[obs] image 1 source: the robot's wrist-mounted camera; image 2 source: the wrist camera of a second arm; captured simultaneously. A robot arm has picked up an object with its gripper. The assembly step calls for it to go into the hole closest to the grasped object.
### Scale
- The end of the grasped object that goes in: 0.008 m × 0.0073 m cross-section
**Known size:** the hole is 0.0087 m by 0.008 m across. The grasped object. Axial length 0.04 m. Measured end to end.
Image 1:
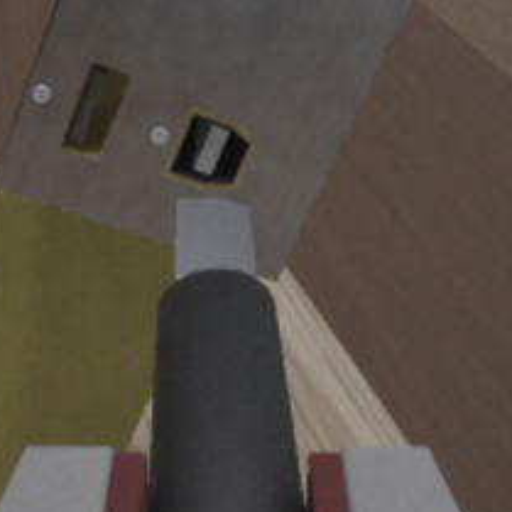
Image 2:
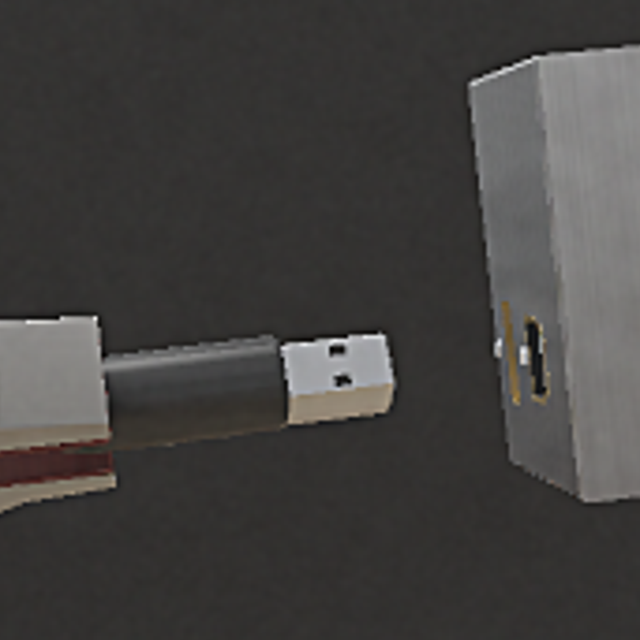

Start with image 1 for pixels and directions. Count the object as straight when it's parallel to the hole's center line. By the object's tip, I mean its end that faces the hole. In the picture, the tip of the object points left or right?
left

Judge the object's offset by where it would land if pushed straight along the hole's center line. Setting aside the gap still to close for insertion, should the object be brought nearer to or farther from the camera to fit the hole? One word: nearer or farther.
farther

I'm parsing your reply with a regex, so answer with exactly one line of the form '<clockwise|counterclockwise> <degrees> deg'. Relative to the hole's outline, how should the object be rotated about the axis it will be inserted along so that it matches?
clockwise 21 deg

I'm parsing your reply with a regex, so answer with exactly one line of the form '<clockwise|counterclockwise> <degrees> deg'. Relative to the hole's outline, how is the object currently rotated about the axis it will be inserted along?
counterclockwise 21 deg

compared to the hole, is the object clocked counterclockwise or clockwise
counterclockwise
